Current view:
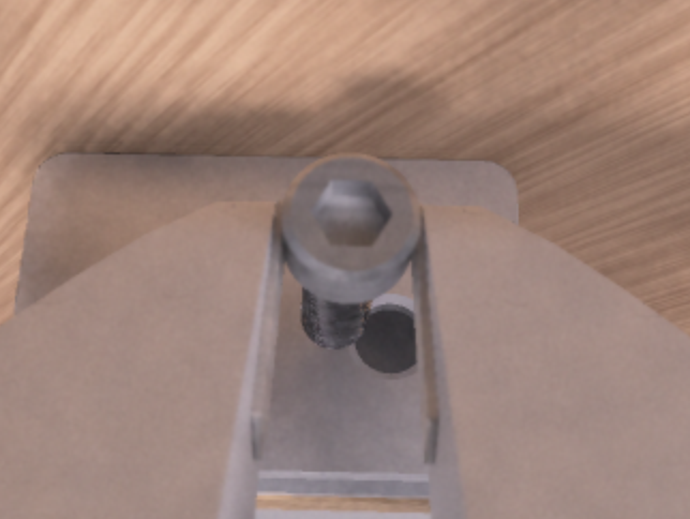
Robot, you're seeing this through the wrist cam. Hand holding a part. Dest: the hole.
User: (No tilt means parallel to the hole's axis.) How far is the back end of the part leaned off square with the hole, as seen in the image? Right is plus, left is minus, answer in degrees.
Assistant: 3°
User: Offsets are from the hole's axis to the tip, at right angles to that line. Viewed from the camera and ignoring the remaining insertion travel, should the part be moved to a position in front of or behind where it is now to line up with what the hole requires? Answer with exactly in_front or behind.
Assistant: behind
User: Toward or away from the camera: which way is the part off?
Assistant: Toward the camera
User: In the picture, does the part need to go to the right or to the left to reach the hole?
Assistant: It needs to go to the right.
